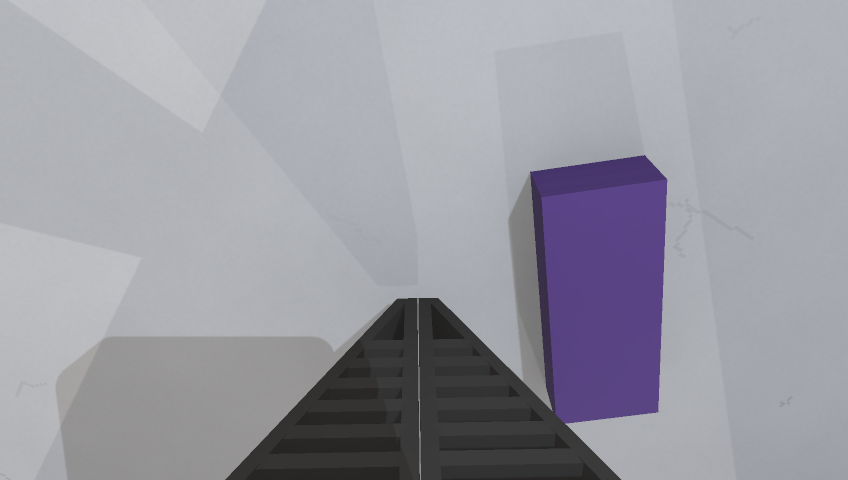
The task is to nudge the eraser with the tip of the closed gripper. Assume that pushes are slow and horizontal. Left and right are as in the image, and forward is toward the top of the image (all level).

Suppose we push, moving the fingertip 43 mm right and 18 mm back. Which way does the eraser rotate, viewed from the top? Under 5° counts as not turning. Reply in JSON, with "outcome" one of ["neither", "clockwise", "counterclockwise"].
{"outcome": "counterclockwise"}

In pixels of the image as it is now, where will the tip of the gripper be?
[612, 385]

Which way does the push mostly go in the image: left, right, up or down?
right

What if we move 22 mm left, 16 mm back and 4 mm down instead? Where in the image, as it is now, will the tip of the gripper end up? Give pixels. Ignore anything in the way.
[321, 368]
